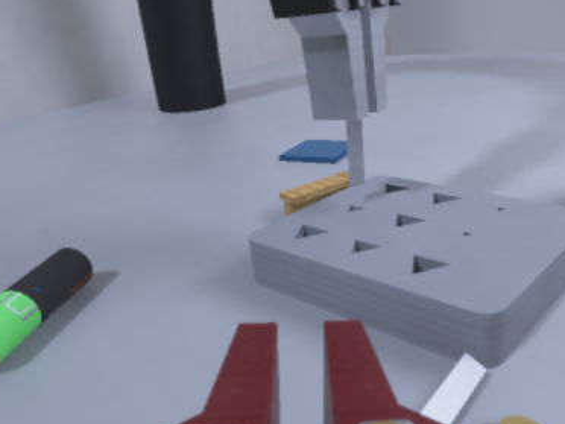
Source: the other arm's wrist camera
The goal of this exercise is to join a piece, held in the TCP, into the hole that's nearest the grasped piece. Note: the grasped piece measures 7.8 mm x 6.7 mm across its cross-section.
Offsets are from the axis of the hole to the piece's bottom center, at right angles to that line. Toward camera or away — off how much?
4.9 mm away from the camera.
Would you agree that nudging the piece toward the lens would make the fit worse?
No
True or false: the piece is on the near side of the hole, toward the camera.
False
